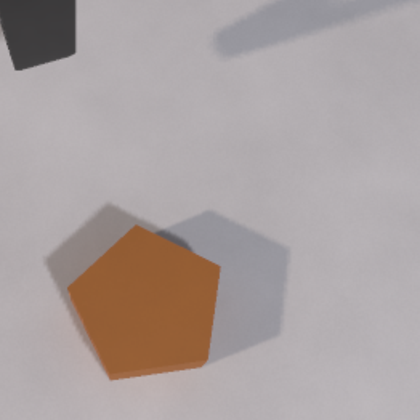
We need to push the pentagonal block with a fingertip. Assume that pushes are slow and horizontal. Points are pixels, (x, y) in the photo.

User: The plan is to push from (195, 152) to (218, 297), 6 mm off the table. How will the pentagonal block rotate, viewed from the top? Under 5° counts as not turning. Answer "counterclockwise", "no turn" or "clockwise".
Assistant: clockwise
